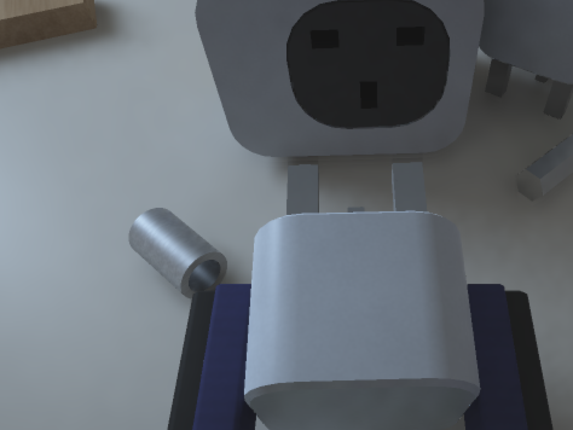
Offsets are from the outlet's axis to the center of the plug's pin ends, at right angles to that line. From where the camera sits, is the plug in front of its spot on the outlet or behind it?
behind
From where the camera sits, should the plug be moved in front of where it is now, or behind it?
in front
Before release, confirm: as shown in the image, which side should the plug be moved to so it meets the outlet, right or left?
Right
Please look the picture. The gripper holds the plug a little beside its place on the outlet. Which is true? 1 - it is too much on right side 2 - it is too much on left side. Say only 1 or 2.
2
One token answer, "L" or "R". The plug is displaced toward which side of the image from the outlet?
L
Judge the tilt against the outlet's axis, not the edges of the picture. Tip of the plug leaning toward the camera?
Yes
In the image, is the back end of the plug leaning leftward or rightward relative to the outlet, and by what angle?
Rightward, 2°
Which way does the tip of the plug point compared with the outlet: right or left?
Left
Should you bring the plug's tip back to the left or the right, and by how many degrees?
The right, 2°
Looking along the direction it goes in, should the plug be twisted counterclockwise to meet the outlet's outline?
Yes.
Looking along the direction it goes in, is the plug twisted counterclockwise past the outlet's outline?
No.
